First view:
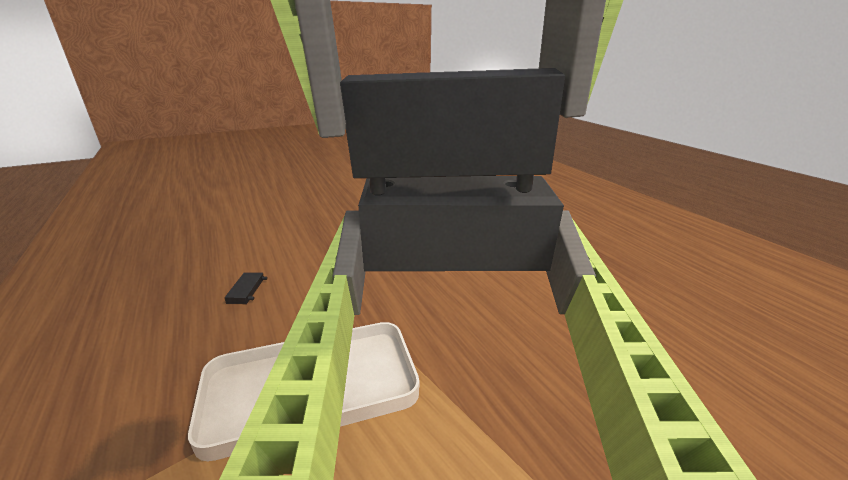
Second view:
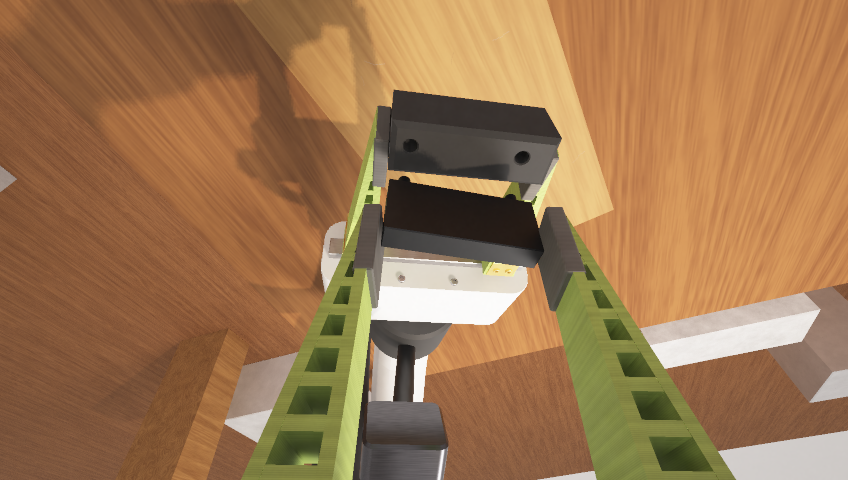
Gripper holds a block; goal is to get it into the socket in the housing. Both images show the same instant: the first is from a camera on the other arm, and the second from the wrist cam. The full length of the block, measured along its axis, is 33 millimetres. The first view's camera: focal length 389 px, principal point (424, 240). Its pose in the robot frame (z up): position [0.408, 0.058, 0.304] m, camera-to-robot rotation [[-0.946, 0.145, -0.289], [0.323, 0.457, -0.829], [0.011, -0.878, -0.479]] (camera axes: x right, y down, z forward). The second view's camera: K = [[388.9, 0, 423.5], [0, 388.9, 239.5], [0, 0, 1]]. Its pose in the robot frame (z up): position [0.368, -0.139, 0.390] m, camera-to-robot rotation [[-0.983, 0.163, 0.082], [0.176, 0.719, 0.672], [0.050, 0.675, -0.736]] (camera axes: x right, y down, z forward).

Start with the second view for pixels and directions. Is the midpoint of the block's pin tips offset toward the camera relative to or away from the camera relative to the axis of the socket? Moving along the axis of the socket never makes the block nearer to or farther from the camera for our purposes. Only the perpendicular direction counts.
Away
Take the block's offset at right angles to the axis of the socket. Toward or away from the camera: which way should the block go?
Toward the camera
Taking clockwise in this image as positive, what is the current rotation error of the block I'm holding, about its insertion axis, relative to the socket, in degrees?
+3°
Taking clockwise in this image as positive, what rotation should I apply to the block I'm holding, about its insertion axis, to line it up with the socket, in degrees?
-3°
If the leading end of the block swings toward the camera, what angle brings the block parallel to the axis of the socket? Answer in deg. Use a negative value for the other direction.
-1
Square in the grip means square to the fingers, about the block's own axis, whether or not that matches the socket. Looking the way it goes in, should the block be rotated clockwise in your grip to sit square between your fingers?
No
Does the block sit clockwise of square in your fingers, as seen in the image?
Yes
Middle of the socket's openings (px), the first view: (449, 183)
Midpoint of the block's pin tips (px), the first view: (450, 191)
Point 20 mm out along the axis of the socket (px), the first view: (451, 124)
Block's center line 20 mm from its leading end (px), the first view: (450, 126)
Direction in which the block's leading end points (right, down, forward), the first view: [0.04, 0.84, 0.54]
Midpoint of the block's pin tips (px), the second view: (458, 188)
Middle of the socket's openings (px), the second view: (467, 152)
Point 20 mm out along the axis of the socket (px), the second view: (474, 183)
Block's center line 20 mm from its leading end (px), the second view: (460, 222)
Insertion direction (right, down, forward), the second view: [-0.04, -0.70, 0.71]
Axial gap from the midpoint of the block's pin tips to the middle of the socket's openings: 3 mm
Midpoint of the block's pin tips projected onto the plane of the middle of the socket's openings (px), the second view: (457, 183)
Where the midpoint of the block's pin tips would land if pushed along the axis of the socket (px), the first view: (449, 201)
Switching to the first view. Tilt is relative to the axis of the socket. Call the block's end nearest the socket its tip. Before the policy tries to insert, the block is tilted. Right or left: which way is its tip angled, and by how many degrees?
Right, 3 degrees
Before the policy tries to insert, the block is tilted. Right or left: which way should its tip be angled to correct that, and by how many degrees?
Left, 3 degrees
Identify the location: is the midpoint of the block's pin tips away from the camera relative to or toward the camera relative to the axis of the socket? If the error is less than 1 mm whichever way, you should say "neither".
Toward
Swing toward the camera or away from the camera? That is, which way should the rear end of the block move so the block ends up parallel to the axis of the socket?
Away
